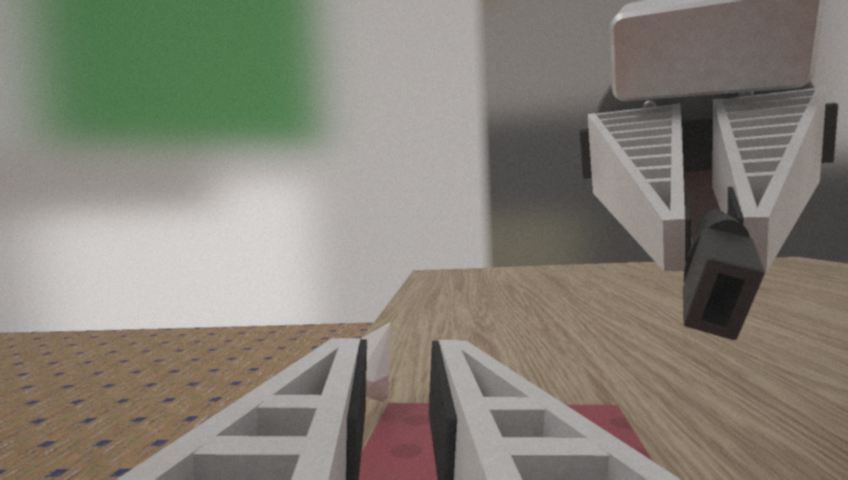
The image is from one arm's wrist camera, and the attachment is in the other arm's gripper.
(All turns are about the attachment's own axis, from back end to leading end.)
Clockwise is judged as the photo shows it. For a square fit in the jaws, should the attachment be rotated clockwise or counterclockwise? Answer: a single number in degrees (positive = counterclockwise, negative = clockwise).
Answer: 16
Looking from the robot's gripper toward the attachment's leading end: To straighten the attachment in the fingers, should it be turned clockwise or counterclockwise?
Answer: clockwise
